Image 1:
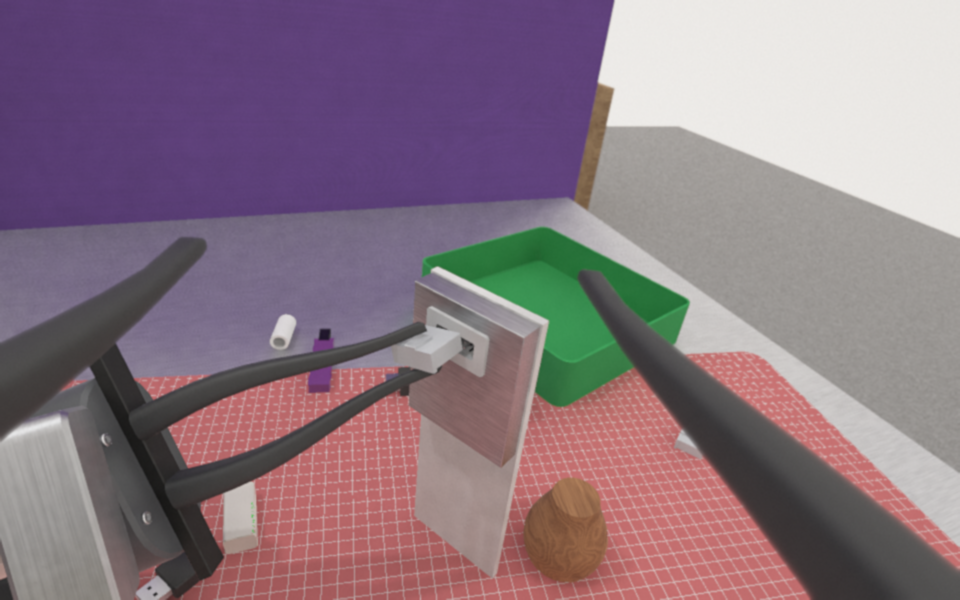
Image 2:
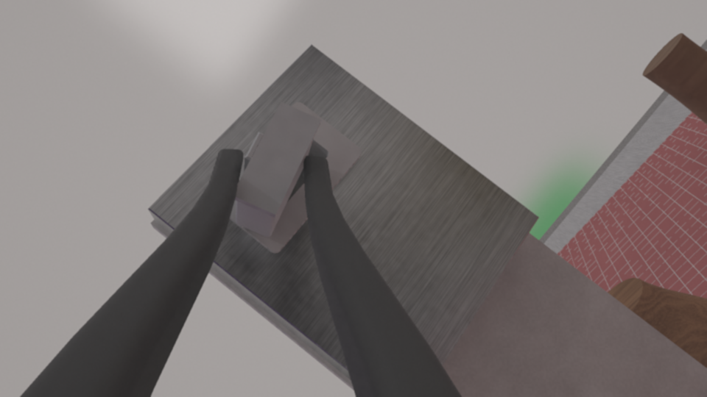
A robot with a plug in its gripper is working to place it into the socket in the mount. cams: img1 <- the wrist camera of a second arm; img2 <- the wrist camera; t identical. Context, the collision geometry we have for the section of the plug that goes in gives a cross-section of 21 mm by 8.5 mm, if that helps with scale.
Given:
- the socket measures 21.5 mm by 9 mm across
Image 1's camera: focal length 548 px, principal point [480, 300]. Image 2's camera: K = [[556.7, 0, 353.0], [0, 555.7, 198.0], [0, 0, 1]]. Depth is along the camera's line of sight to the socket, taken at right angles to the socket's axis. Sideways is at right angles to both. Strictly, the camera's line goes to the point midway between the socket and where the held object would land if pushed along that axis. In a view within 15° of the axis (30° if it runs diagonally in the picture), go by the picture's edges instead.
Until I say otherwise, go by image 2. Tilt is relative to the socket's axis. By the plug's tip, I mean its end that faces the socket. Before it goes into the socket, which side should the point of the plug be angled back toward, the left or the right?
It should be angled back toward the right.
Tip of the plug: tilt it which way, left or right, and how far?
2.2° to the right
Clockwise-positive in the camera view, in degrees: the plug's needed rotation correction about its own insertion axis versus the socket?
15.3°
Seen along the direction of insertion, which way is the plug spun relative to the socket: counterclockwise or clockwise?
It's spun counterclockwise.
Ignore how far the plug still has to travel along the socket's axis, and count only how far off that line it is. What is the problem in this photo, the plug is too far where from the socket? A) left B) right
A
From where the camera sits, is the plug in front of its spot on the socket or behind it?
in front
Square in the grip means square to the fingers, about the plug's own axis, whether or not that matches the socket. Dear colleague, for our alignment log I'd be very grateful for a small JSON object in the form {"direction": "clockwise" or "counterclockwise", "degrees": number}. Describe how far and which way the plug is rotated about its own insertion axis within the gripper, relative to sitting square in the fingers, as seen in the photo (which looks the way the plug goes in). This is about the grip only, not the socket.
{"direction": "clockwise", "degrees": 20.7}
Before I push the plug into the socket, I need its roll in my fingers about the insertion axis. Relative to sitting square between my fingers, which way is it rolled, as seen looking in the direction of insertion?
Clockwise
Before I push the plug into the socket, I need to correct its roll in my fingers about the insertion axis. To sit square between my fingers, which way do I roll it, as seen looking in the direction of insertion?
Counterclockwise
